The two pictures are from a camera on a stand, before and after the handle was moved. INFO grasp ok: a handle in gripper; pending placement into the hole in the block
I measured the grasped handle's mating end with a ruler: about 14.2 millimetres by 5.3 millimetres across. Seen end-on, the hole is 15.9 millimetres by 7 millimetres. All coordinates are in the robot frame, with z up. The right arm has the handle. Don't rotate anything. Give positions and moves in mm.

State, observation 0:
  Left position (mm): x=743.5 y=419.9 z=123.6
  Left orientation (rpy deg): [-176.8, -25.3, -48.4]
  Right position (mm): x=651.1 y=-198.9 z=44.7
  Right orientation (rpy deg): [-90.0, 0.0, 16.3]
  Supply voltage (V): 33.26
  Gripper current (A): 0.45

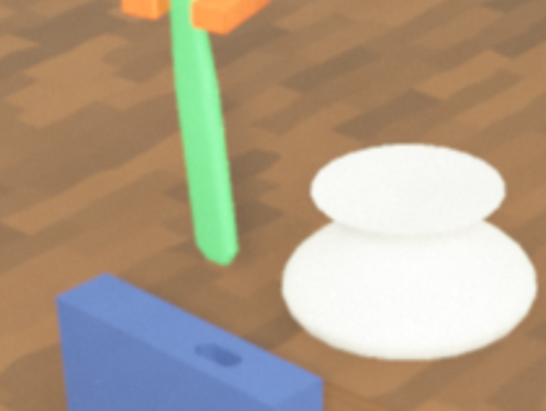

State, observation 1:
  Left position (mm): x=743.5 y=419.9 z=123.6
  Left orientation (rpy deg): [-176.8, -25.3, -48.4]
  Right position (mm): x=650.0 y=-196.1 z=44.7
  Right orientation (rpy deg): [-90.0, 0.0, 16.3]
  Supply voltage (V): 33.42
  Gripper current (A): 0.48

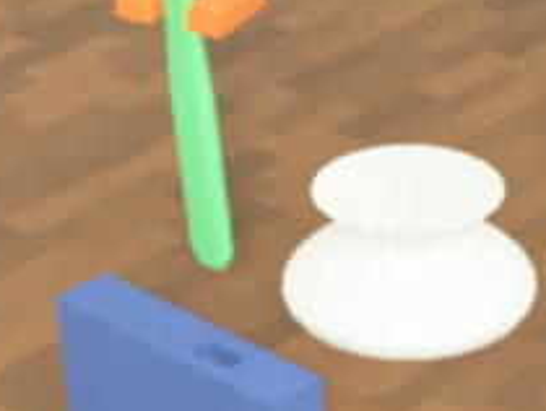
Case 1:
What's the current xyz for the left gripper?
x=743.5 y=419.9 z=123.6
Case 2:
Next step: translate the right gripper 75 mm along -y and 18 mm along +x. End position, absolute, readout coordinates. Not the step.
x=668.0 y=-271.1 z=44.7
